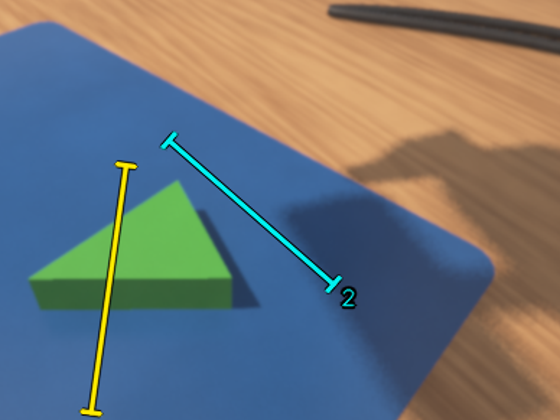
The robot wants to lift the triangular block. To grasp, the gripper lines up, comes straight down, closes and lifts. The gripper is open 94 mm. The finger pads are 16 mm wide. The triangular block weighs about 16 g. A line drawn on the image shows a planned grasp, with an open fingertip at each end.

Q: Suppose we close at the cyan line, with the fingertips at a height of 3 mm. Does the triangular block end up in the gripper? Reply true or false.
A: false
